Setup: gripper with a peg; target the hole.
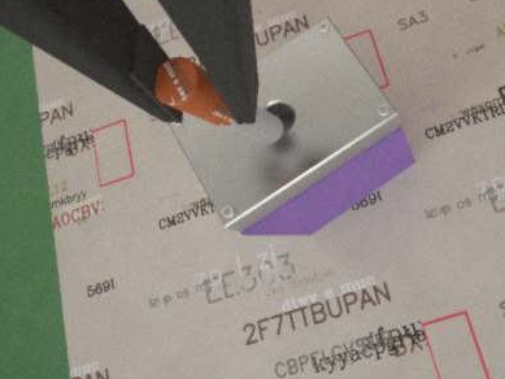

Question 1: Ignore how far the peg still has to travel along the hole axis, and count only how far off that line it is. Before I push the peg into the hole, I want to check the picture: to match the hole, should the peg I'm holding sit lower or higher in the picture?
higher
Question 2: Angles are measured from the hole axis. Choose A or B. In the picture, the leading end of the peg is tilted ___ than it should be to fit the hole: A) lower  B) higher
B
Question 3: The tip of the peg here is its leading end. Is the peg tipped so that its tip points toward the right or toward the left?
Its tip points toward the right.
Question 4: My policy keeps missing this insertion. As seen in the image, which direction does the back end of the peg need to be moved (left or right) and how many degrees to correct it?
Right, 7 degrees
